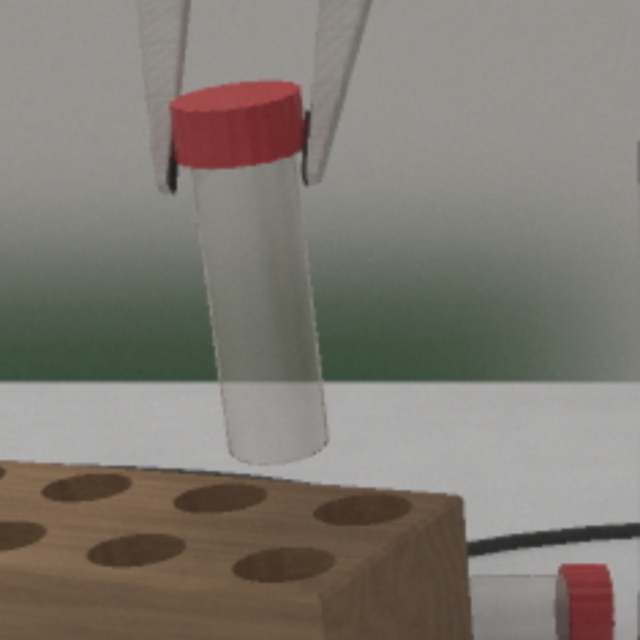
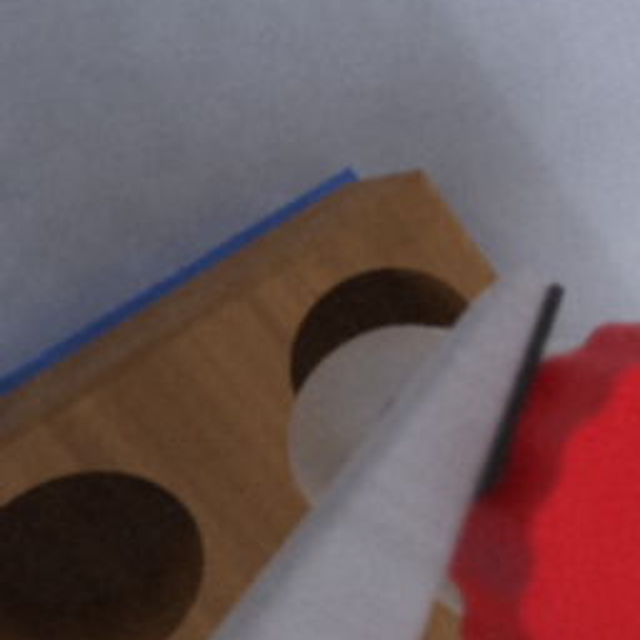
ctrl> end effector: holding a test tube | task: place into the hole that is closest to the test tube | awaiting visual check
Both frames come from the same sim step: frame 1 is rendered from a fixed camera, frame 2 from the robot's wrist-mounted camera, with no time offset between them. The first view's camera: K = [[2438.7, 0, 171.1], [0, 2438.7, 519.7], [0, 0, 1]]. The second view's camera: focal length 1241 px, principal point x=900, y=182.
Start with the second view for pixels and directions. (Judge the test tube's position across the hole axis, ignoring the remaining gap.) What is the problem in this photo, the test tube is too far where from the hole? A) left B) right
A

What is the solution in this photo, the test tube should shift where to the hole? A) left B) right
B

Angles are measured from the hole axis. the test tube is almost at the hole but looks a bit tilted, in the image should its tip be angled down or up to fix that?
its tip should be angled up.

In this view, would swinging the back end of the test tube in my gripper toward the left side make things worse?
No

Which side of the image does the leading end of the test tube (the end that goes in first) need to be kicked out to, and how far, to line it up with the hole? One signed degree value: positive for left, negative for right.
-3°

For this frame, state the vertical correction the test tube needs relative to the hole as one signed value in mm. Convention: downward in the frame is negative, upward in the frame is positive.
+5.1 mm

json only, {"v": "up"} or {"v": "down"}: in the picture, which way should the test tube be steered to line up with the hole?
{"v": "up"}

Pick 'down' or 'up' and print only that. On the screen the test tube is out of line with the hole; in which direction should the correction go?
up
